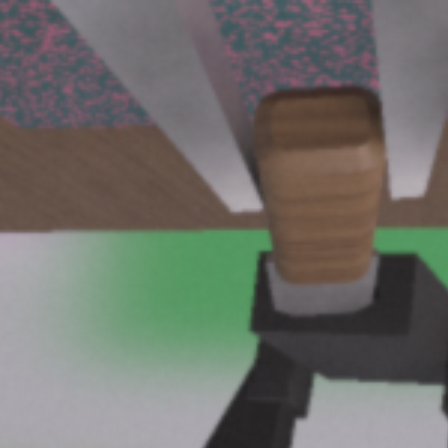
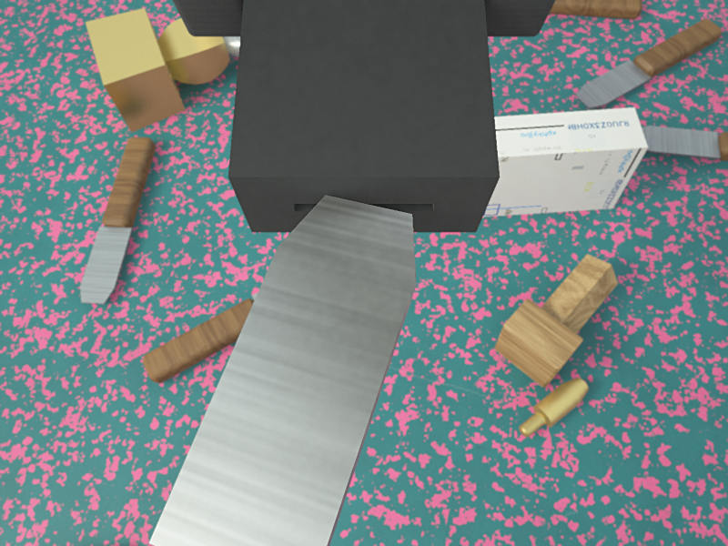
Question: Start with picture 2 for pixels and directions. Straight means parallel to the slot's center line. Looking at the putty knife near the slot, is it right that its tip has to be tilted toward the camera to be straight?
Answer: Yes
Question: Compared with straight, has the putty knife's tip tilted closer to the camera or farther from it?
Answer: Farther from the camera.
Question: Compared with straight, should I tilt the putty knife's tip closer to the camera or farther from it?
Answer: Closer to the camera.
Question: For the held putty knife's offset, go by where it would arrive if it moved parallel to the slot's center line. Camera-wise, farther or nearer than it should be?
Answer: Nearer
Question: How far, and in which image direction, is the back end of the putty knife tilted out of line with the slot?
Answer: 19° to the left
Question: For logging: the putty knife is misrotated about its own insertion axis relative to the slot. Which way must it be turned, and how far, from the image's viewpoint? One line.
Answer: clockwise 10 degrees
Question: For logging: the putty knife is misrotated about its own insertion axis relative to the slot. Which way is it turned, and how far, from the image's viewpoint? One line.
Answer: counterclockwise 10 degrees
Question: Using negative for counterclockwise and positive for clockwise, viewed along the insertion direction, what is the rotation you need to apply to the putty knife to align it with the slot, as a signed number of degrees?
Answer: +10°
